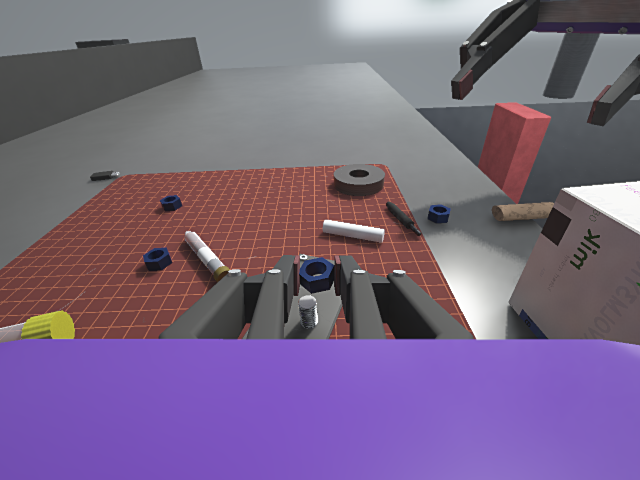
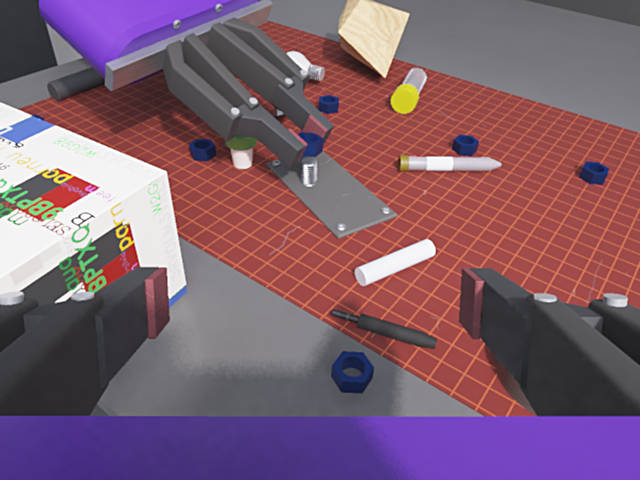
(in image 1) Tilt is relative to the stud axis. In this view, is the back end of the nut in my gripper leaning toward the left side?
Yes
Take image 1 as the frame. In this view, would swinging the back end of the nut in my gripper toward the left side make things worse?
Yes
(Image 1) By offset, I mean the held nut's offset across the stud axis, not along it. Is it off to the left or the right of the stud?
right
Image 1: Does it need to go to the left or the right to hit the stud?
left
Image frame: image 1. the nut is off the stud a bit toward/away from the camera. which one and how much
away, 3 mm
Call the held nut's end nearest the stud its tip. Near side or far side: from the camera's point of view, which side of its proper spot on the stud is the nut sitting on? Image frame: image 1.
Far side
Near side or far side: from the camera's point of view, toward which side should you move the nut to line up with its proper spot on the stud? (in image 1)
Near side
